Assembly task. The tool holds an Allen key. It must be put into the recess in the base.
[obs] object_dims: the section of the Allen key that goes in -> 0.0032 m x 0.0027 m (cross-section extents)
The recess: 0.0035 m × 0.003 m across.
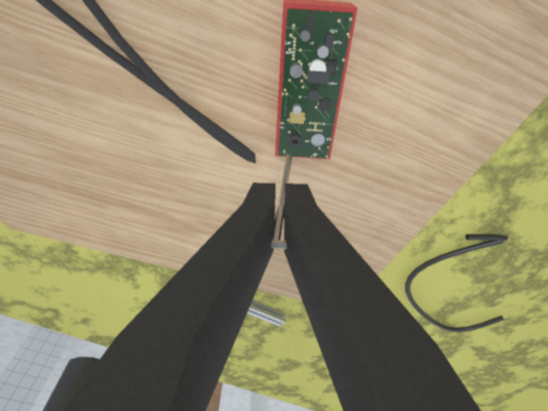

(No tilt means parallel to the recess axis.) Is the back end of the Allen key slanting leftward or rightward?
It slants leftward.
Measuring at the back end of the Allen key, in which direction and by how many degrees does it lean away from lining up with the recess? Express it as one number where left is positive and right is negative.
+5°
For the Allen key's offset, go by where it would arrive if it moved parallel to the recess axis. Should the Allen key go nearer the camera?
Yes
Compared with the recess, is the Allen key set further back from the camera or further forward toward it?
Further back
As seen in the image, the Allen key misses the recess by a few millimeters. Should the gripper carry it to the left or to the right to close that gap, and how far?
To the right, 3.4 mm
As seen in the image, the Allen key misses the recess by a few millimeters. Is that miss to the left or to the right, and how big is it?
To the left, 3.4 mm
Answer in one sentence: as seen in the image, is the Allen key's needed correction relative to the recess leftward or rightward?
Its needed correction is rightward.
